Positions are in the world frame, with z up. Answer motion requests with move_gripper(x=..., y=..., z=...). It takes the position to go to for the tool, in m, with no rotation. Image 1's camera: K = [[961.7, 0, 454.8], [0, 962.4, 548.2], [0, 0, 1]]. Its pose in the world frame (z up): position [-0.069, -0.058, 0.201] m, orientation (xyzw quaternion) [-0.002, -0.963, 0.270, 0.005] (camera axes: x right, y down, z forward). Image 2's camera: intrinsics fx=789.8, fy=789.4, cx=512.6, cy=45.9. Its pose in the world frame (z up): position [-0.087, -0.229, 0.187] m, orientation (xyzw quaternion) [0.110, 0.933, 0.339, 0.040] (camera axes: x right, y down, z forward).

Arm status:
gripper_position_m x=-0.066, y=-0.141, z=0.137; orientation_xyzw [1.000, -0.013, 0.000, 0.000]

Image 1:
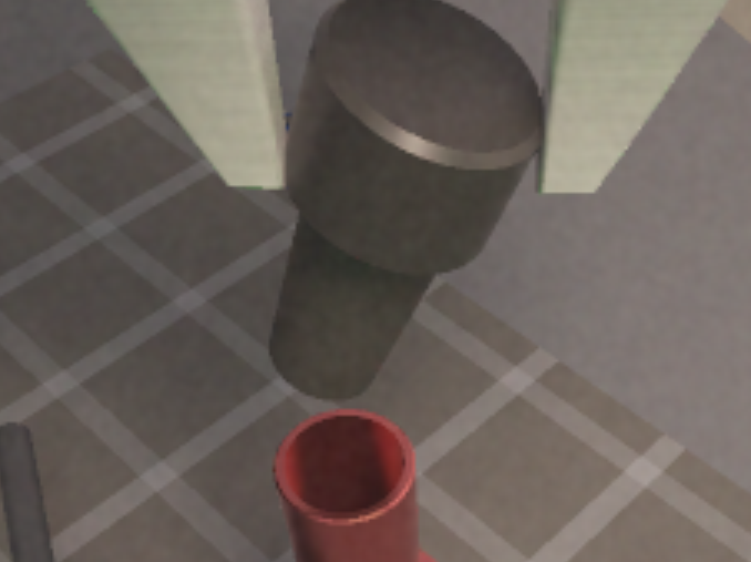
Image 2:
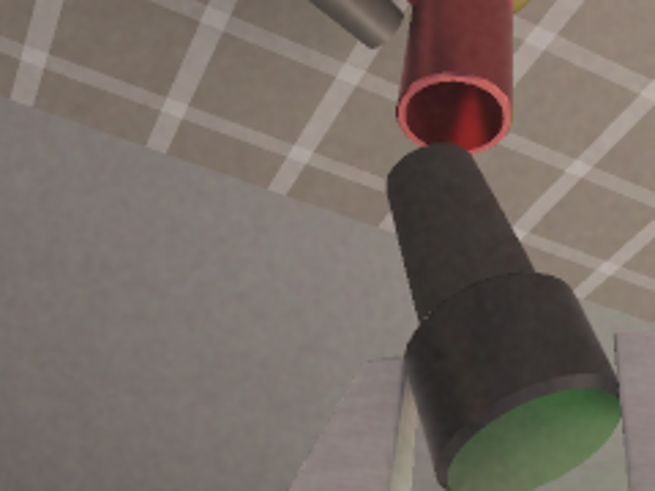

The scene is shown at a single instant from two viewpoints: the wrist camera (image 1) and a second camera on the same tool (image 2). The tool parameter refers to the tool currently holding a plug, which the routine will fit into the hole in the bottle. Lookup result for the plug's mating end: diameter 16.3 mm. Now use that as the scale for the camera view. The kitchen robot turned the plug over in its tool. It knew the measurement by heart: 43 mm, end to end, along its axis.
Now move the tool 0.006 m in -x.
move_gripper(x=-0.072, y=-0.141, z=0.137)
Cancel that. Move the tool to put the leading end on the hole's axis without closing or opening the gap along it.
move_gripper(x=-0.067, y=-0.136, z=0.137)
